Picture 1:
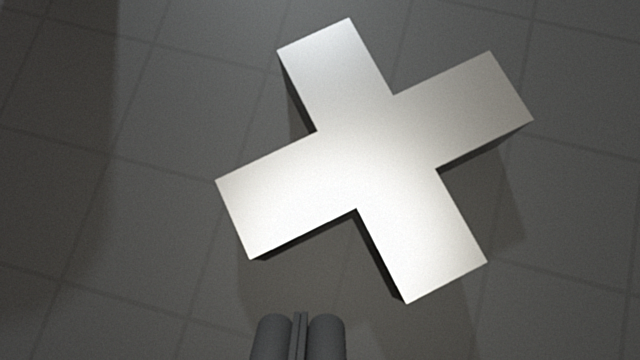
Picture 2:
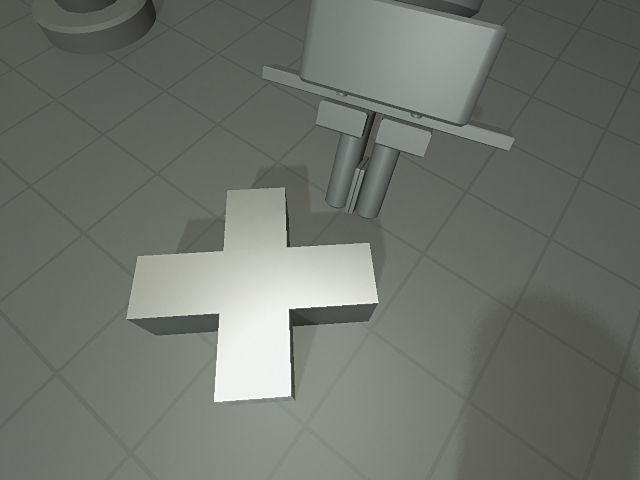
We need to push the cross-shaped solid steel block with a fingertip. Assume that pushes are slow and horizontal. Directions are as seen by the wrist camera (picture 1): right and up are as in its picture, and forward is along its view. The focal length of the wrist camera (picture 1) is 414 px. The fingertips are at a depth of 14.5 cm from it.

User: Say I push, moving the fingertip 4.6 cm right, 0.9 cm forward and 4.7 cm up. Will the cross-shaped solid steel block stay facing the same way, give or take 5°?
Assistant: No

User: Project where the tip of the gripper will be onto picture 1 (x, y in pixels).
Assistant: (424, 203)

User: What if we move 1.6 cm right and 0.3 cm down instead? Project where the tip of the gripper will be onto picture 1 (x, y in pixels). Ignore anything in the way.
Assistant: (348, 345)
